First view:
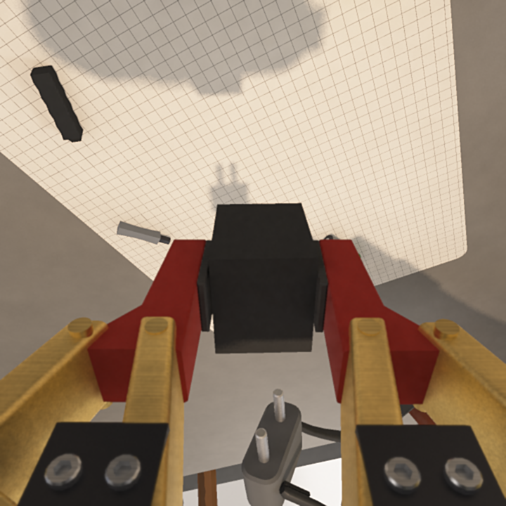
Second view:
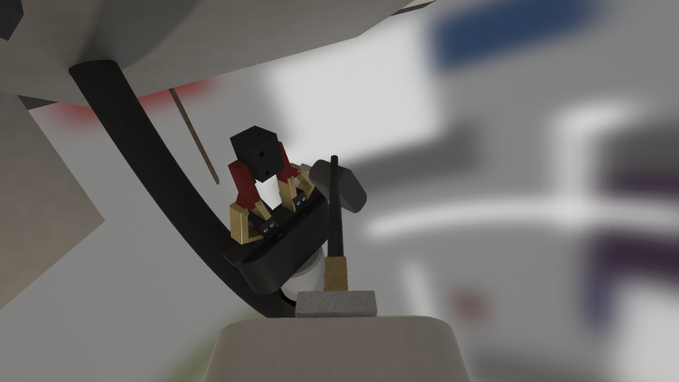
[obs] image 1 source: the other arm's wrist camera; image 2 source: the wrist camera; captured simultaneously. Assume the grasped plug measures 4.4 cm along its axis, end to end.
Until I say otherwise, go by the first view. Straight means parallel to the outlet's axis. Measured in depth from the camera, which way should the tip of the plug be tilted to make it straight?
Away from the camera
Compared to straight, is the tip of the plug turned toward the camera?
Yes
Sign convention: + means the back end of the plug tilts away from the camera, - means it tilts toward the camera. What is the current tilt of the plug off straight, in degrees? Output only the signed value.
+6
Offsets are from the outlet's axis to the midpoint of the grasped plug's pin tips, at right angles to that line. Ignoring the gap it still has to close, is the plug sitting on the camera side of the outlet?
No
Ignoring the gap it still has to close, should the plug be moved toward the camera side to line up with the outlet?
Yes
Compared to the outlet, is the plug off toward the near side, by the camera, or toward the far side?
Toward the far side, 8.4 mm.
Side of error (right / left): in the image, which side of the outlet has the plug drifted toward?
Left
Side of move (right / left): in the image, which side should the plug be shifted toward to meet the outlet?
Right
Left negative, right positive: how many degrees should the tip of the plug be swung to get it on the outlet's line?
4°
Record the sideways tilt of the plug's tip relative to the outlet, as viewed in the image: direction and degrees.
Left, 4°
